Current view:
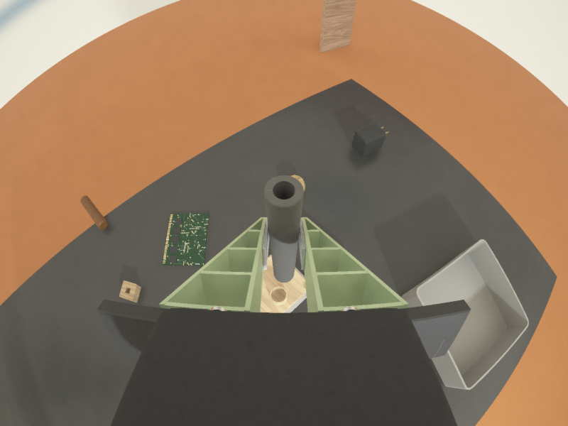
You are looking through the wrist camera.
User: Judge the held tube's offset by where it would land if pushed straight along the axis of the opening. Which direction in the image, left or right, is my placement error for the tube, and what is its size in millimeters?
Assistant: Right, 7.1 mm
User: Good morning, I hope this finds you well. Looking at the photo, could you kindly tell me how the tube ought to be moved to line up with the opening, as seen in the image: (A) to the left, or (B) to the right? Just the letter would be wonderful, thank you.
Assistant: A
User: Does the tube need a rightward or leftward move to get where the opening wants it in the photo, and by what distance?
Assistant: Leftward, 7.1 mm
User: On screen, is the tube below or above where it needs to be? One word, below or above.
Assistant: above
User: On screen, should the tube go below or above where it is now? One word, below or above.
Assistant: below
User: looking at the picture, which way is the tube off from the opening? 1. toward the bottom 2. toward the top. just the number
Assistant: 2
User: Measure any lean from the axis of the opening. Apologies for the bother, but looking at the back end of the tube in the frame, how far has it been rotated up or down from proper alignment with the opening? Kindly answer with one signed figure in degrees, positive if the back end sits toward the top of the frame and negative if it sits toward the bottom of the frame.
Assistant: +2°
